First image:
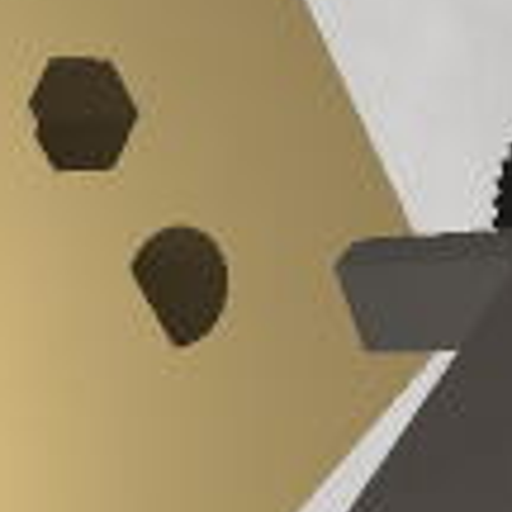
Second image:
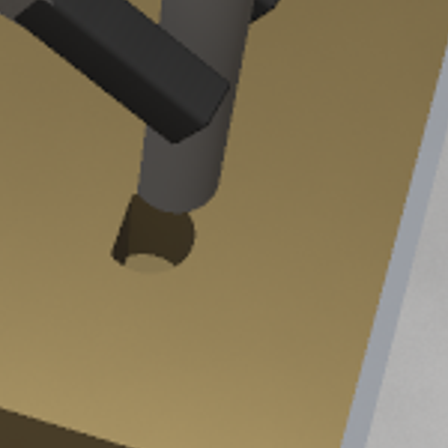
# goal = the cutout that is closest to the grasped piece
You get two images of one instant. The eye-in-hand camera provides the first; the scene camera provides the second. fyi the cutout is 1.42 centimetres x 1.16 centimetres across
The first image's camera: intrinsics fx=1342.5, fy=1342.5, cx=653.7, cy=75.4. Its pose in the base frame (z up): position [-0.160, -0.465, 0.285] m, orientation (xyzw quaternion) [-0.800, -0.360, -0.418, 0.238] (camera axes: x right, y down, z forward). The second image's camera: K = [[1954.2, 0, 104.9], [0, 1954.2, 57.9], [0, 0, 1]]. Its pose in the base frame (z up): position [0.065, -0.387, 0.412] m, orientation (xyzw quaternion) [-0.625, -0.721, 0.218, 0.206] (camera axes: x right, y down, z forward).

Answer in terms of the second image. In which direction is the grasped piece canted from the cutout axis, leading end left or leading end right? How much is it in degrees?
2 degrees left
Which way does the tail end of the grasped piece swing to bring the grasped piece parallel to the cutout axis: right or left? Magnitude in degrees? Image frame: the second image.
2 degrees left
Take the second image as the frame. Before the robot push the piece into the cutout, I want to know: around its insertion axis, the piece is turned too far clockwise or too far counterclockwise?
Too far clockwise
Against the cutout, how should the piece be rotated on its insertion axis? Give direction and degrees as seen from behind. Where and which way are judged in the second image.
Anticlockwise 9°
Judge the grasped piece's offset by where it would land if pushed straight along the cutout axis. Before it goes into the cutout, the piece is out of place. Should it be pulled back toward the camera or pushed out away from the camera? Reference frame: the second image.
Pushed out
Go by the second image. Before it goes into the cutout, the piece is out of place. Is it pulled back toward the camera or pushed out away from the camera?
Pulled back
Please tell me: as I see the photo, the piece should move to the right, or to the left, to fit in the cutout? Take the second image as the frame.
To the left
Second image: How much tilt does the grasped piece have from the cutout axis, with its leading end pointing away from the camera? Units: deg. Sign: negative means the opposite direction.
-1
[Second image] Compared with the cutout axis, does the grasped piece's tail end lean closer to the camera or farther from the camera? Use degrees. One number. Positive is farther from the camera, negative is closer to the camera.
1
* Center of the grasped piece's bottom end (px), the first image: (370, 294)
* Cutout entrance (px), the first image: (179, 286)
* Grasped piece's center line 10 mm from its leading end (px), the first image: (438, 292)
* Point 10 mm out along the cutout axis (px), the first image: (236, 286)
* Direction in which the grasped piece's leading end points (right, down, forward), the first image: [-0.84, 0.11, 0.53]
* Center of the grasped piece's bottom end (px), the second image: (175, 175)
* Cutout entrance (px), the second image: (148, 232)
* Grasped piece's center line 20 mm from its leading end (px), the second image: (188, 94)
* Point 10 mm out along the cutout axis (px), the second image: (151, 199)
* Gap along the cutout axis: 25.3 mm
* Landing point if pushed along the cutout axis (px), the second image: (166, 262)
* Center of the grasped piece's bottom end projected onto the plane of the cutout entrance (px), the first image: (218, 293)
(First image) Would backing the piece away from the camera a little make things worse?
Yes
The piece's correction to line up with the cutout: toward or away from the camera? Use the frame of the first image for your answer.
Toward
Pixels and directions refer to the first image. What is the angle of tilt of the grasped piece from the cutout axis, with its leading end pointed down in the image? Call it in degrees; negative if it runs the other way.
2
